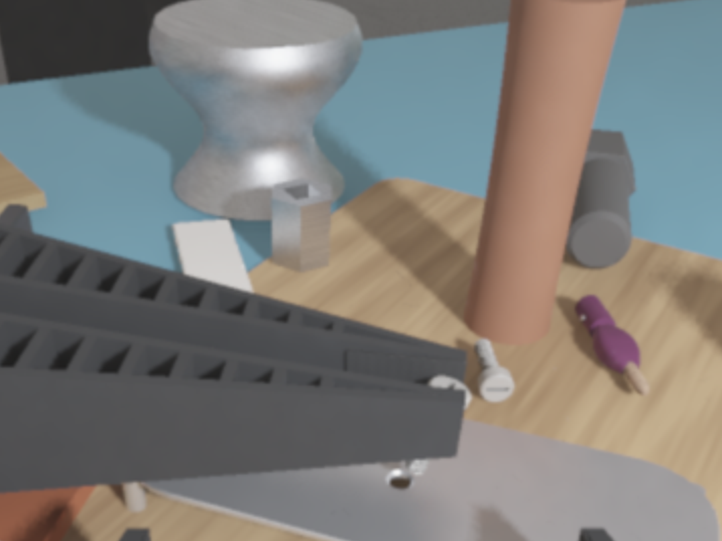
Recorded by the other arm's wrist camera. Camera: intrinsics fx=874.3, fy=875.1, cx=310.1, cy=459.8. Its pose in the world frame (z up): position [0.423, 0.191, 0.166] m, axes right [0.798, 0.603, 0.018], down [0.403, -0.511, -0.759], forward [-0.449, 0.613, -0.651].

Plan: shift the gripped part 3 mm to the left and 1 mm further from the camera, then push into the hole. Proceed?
Not yet. Tilt the gripped part's top 14° to the left and 4° nearer to the camera, pivoting on its tip. Then make that move, and slide it straight in.
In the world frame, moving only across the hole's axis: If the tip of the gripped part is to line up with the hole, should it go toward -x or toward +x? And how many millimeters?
-x, 3 mm
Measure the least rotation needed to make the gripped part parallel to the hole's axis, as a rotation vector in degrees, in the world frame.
[10, -10, 0]
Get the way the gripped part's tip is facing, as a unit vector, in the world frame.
[-0.18, -0.17, -0.97]
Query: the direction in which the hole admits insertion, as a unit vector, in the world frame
[0.00, 0.00, -1.00]
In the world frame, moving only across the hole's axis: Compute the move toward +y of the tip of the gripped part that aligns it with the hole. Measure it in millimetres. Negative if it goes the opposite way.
0
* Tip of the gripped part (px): (414, 467)
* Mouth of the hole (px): (400, 479)
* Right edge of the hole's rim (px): (411, 481)
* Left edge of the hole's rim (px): (389, 478)
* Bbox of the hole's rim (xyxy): [389, 472, 411, 487]
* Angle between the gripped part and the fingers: 104°
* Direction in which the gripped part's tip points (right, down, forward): [-0.27, 0.75, 0.60]
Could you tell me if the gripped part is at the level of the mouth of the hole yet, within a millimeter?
No
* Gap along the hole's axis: 6 mm
